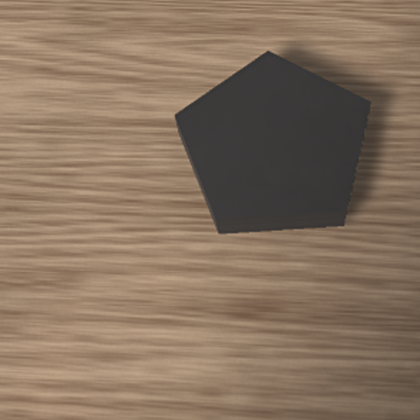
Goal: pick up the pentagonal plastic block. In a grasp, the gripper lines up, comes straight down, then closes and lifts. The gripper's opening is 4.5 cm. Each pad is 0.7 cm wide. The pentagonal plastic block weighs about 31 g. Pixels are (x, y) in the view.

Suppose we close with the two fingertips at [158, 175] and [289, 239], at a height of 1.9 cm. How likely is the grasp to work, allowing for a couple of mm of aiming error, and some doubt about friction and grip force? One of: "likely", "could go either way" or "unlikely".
unlikely
